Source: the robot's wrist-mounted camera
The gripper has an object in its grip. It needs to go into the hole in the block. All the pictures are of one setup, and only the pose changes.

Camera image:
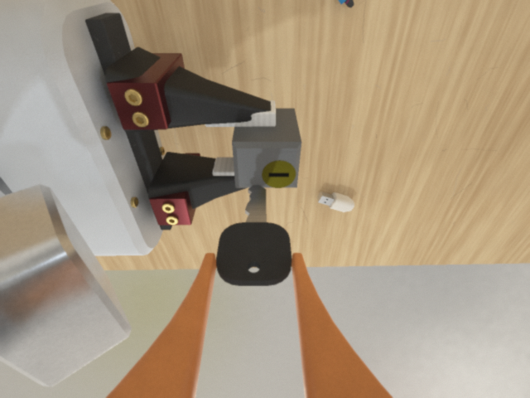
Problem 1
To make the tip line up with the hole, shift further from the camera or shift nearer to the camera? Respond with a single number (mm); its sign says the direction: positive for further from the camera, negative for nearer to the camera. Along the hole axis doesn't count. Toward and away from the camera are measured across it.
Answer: -5.9

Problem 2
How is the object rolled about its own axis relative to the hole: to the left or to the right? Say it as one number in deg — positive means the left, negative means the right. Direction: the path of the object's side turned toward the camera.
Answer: 0

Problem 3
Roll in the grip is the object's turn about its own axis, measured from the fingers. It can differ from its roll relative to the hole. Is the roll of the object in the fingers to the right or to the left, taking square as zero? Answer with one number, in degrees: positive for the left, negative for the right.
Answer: 0

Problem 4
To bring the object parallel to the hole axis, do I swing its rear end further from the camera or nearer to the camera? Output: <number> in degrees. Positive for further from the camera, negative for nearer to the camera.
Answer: 0

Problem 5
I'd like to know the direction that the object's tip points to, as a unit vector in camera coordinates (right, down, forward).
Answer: [-0.01, -0.65, 0.76]

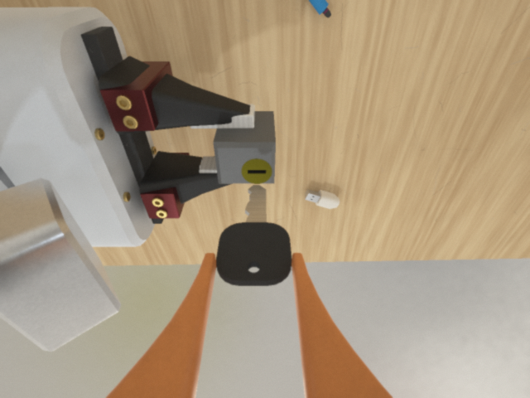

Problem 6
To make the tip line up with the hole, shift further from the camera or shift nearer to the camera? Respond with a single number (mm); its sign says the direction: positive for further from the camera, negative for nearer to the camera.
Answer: 0.0

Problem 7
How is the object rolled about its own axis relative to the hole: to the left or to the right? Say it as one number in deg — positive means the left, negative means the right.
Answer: 0

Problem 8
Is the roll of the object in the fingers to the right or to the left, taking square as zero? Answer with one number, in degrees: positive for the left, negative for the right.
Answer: 0

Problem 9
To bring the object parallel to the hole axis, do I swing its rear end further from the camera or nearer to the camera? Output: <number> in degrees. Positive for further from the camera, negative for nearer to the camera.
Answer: 0

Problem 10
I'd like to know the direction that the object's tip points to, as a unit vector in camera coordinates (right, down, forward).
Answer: [-0.01, -0.65, 0.76]
